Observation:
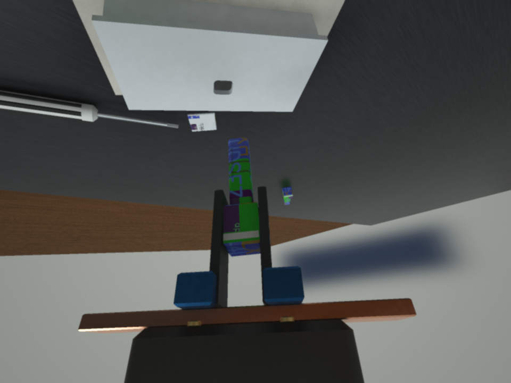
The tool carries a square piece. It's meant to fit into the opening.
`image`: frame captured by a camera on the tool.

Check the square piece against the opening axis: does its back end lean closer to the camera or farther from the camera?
Closer
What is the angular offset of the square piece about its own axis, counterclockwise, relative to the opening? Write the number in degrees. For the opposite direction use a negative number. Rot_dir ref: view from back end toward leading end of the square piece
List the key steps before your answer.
Across its leading end, its midline runs from (230, 145) to (247, 143)
Matched to the opening, that would run from (230, 143) to (247, 144)
So it's rolled about 15° counterclockwise
Answer: 15
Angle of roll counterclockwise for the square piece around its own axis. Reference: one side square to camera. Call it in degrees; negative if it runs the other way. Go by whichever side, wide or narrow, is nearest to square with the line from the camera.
6
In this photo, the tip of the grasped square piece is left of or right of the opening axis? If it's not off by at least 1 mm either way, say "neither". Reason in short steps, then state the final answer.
Leading end at (239, 144), opening at (223, 87)
Gap along the axis ≈ 42.9 mm
Pushed straight in, it lands at (231, 88)
Its miss has a component of 8.3 px right
Scale that way ≈ 1.51 px/mm
Offset = 8.3 / 1.51 = 5.5 mm
Answer: Right
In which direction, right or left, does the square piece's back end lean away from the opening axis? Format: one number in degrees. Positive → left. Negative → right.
4
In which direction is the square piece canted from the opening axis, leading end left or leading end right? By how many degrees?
Right, 4 degrees
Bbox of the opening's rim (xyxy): [213, 80, 233, 94]
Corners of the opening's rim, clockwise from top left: (213, 80), (233, 80), (231, 94), (213, 94)
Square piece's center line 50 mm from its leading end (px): (242, 217)
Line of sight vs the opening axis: 47 degrees
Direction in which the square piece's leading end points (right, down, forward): [-0.07, -0.84, 0.54]
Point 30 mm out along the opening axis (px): (227, 126)
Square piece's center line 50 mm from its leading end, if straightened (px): (249, 224)
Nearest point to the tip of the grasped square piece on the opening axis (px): (229, 144)
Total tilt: 13 degrees
